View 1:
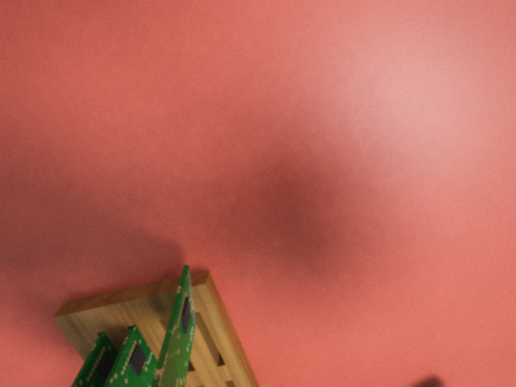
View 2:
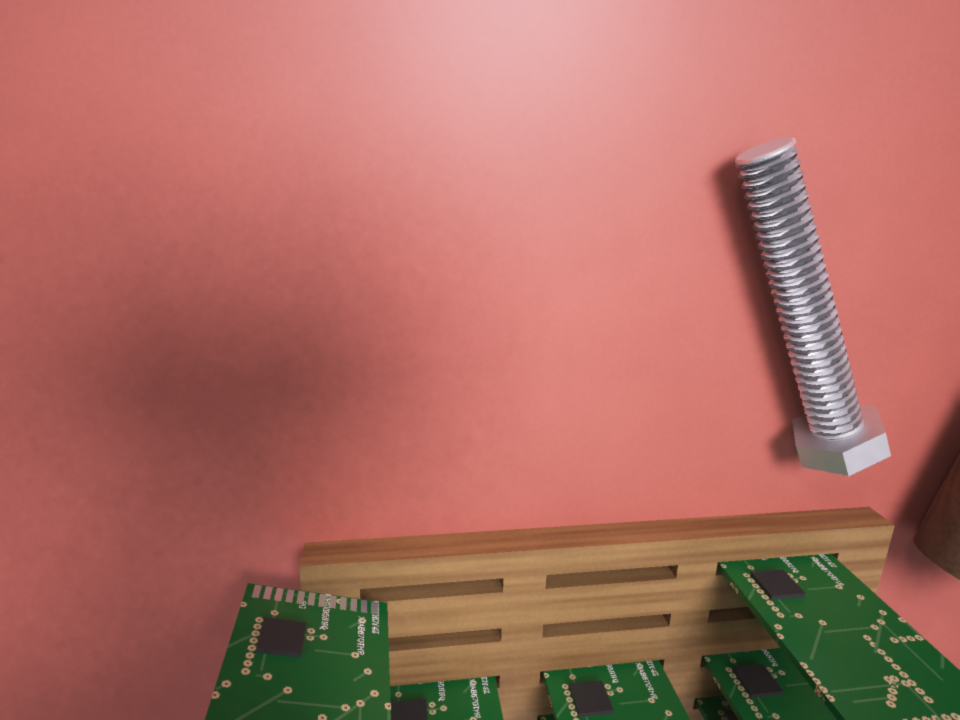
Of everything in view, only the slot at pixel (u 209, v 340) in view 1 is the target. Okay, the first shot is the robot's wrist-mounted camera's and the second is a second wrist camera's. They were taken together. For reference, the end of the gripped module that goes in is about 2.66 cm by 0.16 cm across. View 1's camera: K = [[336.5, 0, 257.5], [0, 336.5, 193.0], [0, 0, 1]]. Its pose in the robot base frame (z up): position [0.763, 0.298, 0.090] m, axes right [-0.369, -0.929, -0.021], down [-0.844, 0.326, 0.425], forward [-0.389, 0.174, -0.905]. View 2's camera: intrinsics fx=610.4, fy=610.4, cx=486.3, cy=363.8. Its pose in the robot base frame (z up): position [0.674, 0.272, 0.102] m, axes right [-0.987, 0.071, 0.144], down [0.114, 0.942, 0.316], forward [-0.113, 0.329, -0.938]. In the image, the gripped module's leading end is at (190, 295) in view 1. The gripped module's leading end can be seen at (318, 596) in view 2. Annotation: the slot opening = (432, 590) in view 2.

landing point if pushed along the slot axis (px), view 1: (190, 295)
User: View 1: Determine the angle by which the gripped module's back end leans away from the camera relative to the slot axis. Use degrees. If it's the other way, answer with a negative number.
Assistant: 0
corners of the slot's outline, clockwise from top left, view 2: (359, 589), (503, 578), (503, 592), (360, 603)
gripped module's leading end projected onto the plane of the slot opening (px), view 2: (318, 594)
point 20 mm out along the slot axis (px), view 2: (440, 669)
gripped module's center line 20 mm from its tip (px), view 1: (179, 345)
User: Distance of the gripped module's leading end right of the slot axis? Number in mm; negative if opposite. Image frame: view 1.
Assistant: -10.0
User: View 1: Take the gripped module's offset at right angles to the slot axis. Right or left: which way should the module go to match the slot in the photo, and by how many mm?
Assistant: Right, 10.0 mm
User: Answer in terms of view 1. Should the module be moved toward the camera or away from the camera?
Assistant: away from the camera
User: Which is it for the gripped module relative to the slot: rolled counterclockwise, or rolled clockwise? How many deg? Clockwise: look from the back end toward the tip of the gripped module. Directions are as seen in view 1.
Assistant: 16° clockwise
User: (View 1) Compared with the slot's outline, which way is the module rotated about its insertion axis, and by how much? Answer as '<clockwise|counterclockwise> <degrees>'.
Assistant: clockwise 16
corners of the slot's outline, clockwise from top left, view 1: (191, 313), (200, 311), (225, 365), (217, 366)
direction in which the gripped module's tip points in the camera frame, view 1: [-0.02, -0.44, 0.90]
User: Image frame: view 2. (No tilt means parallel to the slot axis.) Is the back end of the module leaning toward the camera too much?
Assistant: Yes
